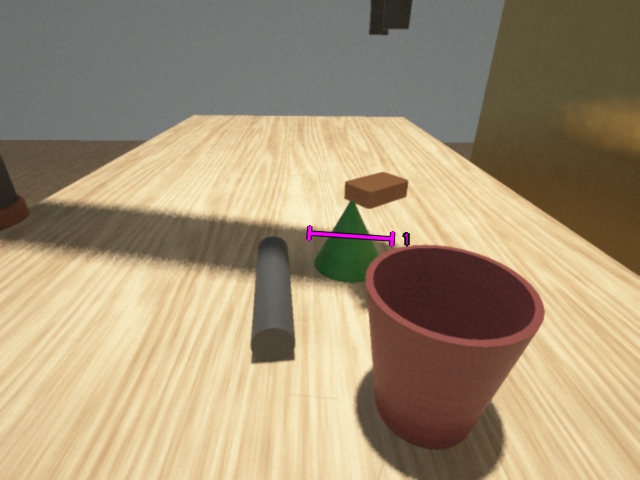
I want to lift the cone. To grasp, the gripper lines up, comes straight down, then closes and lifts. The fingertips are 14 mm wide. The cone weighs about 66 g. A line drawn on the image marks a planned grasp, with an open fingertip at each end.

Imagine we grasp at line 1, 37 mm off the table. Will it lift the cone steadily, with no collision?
No
